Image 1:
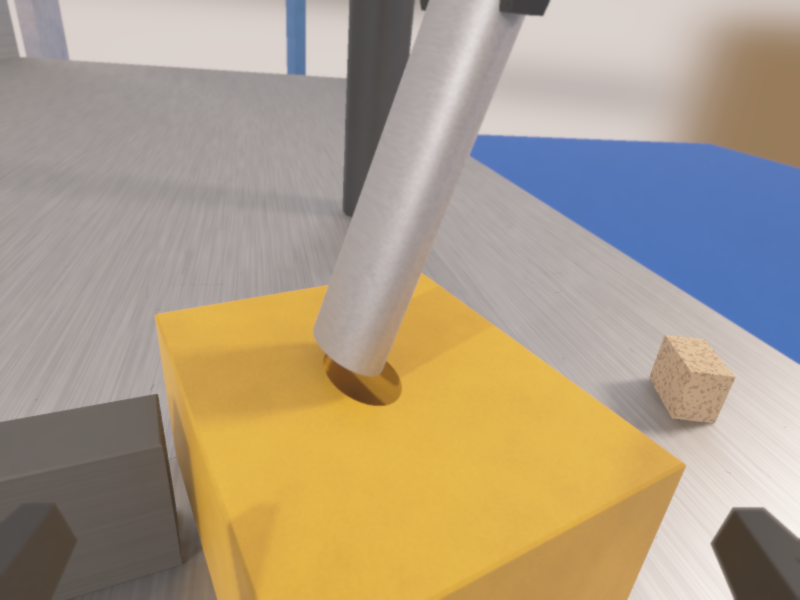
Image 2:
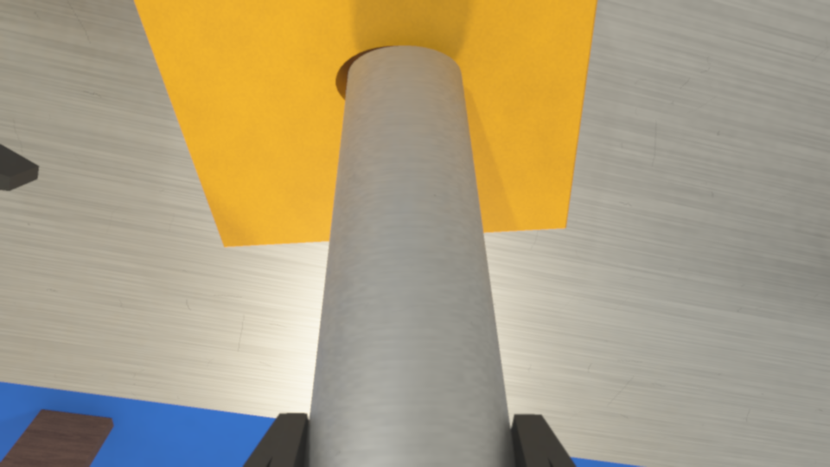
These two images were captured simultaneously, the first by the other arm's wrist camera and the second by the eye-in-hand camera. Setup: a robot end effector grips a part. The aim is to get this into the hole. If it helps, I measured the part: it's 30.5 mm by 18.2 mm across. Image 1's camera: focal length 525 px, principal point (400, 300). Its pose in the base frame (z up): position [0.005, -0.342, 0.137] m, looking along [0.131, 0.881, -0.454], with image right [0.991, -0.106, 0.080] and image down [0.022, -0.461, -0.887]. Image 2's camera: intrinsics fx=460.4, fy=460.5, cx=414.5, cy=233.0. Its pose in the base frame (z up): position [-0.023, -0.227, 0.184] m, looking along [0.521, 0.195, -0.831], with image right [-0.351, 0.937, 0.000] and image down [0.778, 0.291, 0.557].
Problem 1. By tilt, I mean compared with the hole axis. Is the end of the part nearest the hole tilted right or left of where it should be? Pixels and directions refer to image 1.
left
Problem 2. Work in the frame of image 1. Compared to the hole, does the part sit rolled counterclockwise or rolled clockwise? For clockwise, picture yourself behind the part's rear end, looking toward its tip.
Clockwise
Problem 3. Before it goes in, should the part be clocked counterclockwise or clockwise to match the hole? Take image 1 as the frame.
counterclockwise
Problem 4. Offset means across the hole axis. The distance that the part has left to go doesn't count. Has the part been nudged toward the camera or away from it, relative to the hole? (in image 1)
Away from it
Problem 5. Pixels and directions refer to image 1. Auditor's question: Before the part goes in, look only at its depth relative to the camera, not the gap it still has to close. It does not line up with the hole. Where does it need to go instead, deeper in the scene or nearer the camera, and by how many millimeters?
Nearer the camera, 2.9 mm
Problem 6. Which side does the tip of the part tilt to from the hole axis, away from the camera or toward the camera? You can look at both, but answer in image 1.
Toward
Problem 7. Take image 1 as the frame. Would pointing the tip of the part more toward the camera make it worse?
Yes
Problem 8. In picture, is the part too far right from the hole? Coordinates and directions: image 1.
No
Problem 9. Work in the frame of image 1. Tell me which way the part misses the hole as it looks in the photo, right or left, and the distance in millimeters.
Left, 4.4 millimeters
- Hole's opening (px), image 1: (361, 372)
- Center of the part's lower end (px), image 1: (347, 347)
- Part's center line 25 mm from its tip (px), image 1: (377, 265)
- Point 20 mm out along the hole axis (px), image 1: (365, 310)
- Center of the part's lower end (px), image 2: (405, 77)
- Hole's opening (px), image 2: (390, 81)
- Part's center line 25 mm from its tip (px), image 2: (405, 139)
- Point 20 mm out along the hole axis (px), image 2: (386, 103)
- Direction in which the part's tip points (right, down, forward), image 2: [-0.02, -0.80, 0.60]
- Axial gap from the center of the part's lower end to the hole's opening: 6.5 mm
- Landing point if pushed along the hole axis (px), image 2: (405, 70)
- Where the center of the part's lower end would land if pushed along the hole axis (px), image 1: (346, 366)
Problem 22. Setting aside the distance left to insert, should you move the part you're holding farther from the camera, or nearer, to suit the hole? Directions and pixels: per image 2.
Farther
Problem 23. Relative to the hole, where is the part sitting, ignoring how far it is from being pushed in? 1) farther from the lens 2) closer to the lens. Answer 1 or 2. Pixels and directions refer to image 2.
2
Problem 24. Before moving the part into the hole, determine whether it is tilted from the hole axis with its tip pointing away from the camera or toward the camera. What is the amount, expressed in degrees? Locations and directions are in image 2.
Toward, 19 deg
